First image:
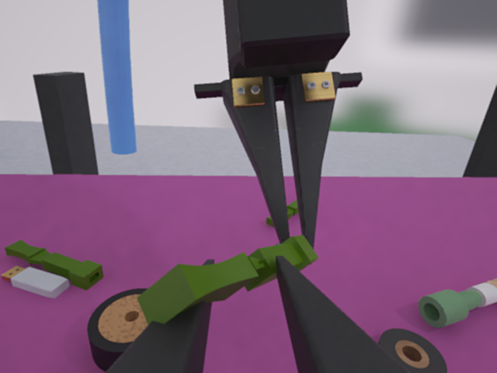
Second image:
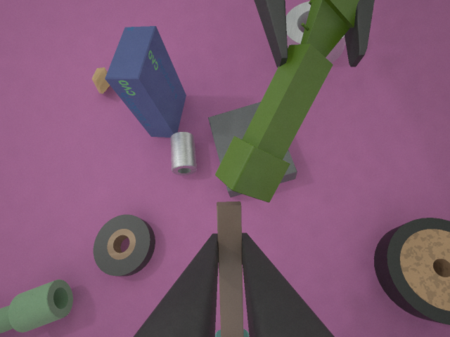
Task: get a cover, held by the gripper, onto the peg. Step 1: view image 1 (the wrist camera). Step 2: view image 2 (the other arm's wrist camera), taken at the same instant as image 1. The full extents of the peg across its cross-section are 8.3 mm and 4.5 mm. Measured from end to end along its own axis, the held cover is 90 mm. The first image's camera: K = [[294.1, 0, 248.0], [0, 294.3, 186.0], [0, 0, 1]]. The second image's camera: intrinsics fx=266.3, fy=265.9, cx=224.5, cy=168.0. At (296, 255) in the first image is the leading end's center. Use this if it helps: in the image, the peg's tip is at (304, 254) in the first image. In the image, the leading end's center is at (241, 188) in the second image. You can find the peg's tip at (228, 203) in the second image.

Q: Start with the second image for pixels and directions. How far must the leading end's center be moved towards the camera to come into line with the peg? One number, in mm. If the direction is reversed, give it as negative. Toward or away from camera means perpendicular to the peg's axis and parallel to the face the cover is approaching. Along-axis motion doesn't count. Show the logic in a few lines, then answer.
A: Leading end at (241, 188), peg at (228, 203)
Gap along the axis ≈ 5.0 mm
Pushed straight on, it lands at (242, 203)
Its miss has a component of 0.3 px away from the camera
Scale that way ≈ 0.87 px/mm
Offset = 0.3 / 0.87 = 0.3 mm
Answer: +0.3
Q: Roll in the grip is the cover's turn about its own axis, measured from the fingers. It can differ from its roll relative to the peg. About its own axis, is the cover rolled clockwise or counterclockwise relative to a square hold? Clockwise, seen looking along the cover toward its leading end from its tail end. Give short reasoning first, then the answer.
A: Across its leading end, its midline runs from (222, 182) to (259, 195)
Square in the fingers, that would run from (219, 177) to (264, 199)
So it's rolled about 32° counterclockwise
Answer: counterclockwise
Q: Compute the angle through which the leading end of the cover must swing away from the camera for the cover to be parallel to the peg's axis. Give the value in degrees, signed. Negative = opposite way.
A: +1
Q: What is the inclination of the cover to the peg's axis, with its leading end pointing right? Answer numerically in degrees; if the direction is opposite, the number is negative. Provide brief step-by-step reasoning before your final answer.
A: Leading end at (241, 188)
50 mm back along its center line: (314, 48)
If it were straight, that would be at (239, 30)
The difference has a component of 75.6 px right
At about 3.26 px/mm, that's 75.6 / 3.26 = 23.2 mm
Its tail end leans asin(23.2 / 50) = 28° that way, so its leading end points left
Answer: -28
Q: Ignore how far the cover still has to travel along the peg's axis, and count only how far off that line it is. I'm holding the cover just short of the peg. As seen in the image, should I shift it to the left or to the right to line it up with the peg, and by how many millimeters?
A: To the left, 4.6 mm
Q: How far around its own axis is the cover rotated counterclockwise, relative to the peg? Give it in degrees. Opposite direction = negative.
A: +28
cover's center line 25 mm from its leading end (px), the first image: (278, 262)
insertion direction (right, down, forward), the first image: [-0.01, 0.18, 0.98]
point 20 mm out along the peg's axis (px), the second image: (227, 145)
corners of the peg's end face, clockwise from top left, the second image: (216, 201), (240, 201), (241, 205), (216, 205)
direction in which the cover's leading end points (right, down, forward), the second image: [-0.44, 0.89, 0.15]
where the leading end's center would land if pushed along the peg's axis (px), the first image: (295, 255)
